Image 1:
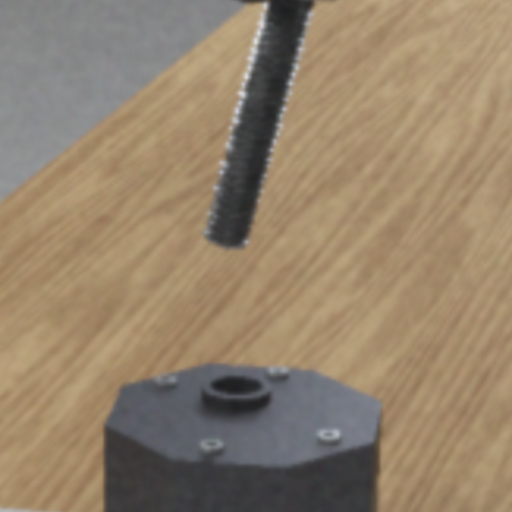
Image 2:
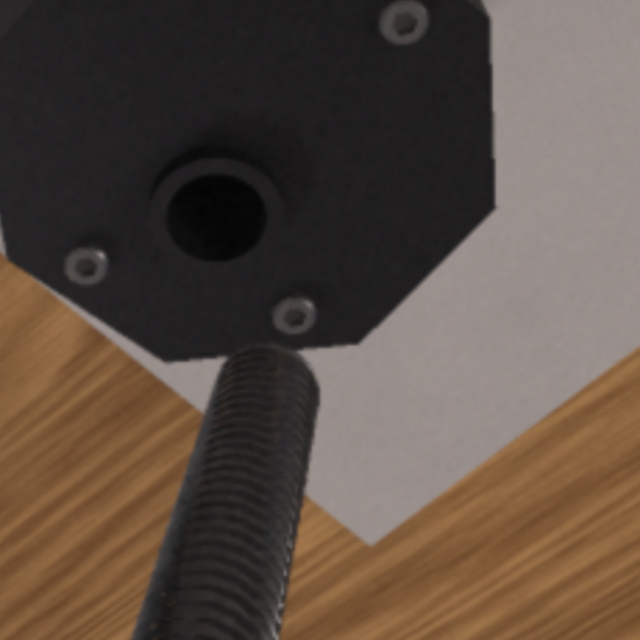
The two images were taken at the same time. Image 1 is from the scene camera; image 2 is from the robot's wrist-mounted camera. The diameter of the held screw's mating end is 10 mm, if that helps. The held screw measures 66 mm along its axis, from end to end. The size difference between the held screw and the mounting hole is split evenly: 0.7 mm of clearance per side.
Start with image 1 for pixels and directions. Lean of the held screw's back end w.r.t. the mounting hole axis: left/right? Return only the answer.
Right

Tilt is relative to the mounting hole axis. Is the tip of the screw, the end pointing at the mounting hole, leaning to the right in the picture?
No

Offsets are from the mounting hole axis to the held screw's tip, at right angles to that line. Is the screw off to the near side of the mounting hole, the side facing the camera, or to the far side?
near

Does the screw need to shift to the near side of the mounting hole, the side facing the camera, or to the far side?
far

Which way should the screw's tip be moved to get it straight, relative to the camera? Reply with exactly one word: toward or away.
toward

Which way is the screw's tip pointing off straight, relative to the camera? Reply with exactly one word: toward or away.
away

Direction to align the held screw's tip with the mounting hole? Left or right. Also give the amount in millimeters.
Right, 3.3 mm

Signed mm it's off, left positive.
3.3 mm
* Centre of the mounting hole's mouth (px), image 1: (236, 385)
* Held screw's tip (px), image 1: (224, 240)
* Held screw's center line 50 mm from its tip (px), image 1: (285, 20)
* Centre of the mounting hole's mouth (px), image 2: (216, 218)
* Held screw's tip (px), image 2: (268, 387)
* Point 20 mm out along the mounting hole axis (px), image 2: (220, 314)
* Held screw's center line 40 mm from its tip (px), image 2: (209, 625)
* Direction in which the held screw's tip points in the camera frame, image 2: [0.20, -0.30, 0.93]
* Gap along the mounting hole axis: 33.4 mm
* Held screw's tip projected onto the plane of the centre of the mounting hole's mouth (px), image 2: (252, 215)
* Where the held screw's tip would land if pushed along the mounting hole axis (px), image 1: (221, 389)

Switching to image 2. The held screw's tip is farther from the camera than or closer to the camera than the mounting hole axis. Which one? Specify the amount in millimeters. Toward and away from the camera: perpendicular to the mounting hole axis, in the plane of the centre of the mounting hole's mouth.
Closer, 0.1 mm

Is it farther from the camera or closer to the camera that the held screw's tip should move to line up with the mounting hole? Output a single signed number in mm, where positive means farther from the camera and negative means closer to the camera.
0.1
